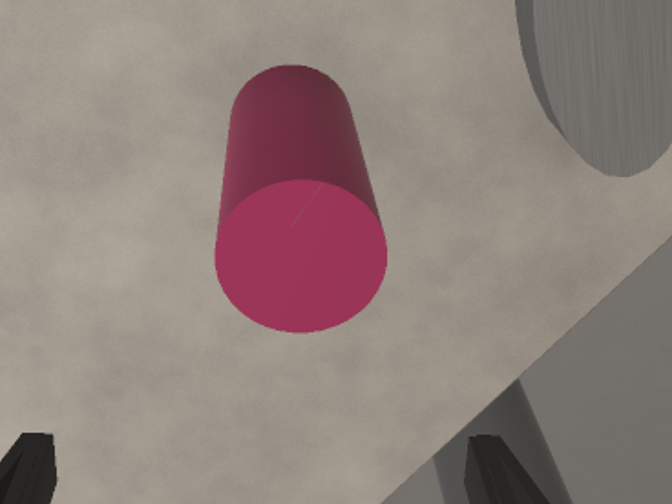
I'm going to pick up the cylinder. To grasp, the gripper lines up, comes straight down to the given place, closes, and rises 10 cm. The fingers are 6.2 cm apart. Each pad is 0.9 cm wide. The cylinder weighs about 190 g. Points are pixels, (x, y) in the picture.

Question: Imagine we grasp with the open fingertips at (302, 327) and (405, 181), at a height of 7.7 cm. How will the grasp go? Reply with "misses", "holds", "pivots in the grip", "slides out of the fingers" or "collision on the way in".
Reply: slides out of the fingers
